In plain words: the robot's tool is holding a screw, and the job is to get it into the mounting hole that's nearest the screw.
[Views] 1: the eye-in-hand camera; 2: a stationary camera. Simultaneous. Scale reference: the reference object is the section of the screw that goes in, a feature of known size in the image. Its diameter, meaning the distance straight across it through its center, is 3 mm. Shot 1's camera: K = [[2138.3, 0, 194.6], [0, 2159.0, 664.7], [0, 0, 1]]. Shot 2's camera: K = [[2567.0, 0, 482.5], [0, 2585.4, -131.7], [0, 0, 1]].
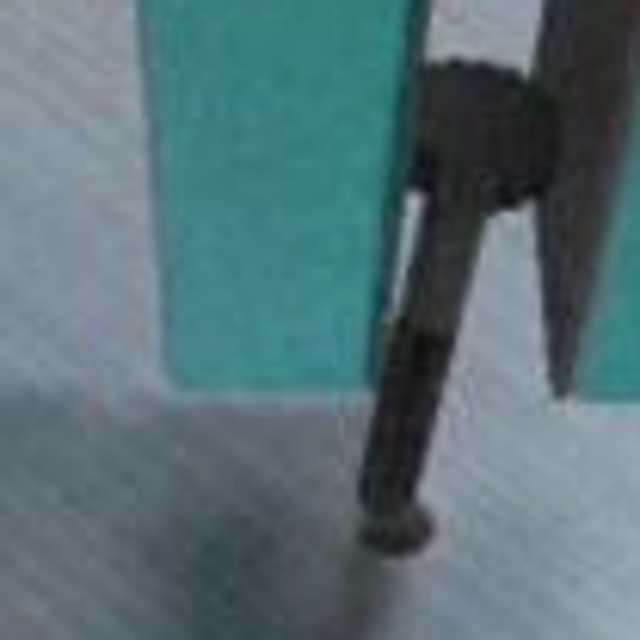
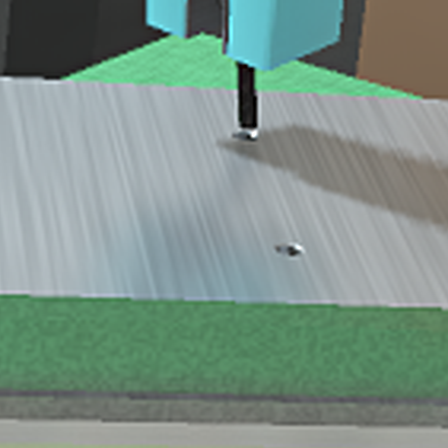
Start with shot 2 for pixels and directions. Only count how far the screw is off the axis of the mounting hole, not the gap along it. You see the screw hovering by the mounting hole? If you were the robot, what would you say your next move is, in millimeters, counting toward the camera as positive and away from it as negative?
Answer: -1 mm
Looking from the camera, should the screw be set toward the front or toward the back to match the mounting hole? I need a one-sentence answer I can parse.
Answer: It should be set toward the back.
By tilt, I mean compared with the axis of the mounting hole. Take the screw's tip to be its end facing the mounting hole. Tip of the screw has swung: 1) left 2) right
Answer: 2
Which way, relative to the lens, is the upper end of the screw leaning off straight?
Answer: Toward the lens
